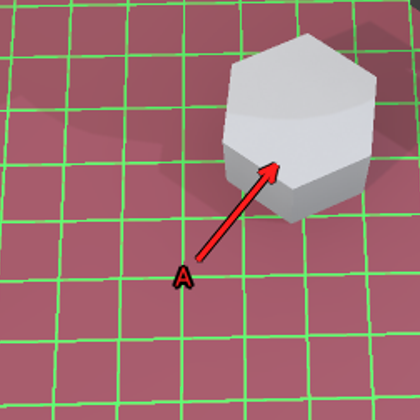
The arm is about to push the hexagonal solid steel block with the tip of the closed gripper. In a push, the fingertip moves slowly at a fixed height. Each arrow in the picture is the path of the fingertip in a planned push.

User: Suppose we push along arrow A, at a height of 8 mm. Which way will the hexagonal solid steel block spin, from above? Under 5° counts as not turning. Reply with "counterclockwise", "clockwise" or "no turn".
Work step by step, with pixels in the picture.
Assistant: The push goes from [198, 258] to [274, 166].
In the picture, it goes mostly up.
The center of mass is at [299, 130]. Projected to the push's height, it's at [298, 137].
The push's line passes through the center of mass.
Pushing up, through the center of mass, slides it with almost no turn.
Answer: no turn
